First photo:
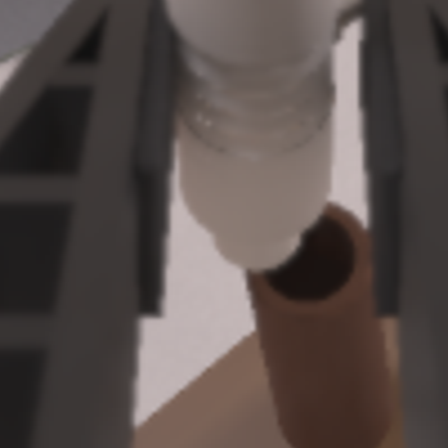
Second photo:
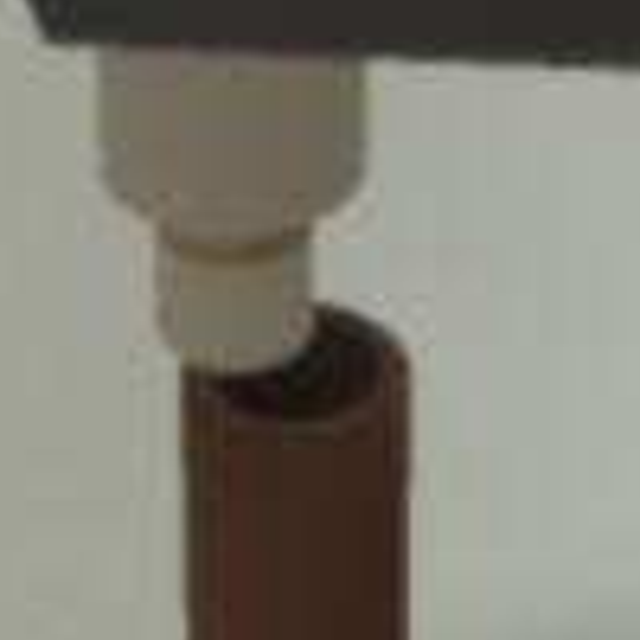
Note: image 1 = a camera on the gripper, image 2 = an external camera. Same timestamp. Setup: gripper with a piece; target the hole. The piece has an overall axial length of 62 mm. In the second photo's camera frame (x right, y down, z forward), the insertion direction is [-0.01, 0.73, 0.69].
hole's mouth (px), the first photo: [307, 257]
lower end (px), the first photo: [256, 232]
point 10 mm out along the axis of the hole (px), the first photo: [297, 196]
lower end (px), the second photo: [234, 329]
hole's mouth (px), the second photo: [295, 366]
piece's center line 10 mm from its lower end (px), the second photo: [232, 111]
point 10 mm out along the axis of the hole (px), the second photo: [295, 171]
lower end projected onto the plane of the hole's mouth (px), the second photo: [235, 404]
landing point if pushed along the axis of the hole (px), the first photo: [261, 255]
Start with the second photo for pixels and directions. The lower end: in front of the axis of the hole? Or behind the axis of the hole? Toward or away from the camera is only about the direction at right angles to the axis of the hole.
in front
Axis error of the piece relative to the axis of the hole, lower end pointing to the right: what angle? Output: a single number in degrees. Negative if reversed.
0
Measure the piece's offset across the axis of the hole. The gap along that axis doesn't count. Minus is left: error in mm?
-2.5 mm
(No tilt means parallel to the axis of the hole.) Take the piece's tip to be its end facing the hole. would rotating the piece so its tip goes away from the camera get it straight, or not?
yes
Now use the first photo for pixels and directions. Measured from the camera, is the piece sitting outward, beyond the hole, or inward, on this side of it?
Outward
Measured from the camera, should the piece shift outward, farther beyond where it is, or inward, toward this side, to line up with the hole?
Inward
